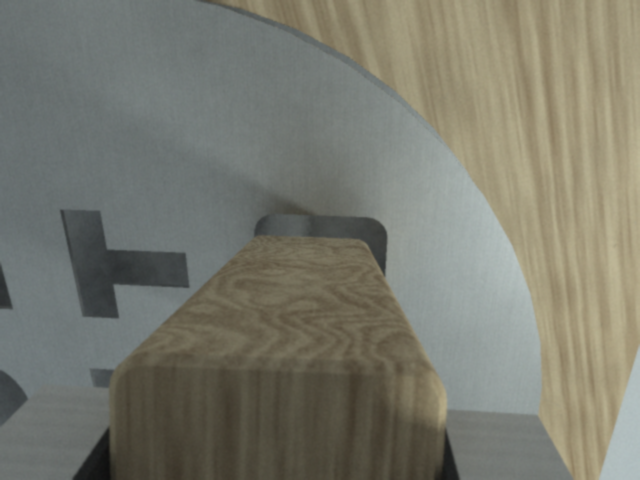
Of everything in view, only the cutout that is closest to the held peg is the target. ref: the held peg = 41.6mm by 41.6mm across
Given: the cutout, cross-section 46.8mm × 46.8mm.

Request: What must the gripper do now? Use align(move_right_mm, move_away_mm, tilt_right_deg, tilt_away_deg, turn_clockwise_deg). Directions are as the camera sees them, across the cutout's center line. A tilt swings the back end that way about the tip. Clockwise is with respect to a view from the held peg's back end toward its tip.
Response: align(3.0, -3.6, -1, 16, -1)
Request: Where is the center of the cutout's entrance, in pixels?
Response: (319, 276)
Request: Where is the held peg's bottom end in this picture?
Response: (307, 296)
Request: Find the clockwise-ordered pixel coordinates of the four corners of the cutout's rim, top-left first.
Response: (252, 213), (388, 217), (381, 334), (258, 328)
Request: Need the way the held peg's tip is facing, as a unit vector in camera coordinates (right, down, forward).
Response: [0.01, -0.14, 0.99]
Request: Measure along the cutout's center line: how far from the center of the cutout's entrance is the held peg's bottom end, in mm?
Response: 9 mm
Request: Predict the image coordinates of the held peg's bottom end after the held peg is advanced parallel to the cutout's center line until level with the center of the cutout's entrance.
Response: (309, 283)
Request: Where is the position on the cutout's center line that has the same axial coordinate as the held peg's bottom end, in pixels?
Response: (317, 288)
